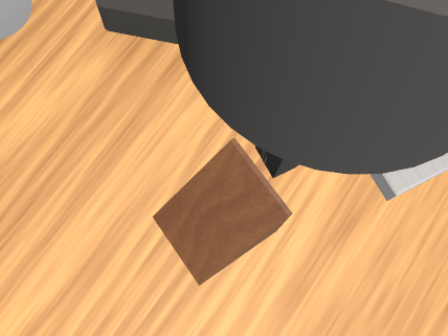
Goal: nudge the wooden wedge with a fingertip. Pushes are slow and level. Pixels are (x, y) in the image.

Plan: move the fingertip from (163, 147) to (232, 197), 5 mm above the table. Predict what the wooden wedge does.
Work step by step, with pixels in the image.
In the image, it goes mostly right.
The center of mass is at (226, 210). Projected to the push's height, it's at (225, 214).
The push's line passes above the center of mass.
Pushing right, above the center of mass, turns it clockwise.
Answer: It slides, and turns clockwise by about 15° (seen from above).
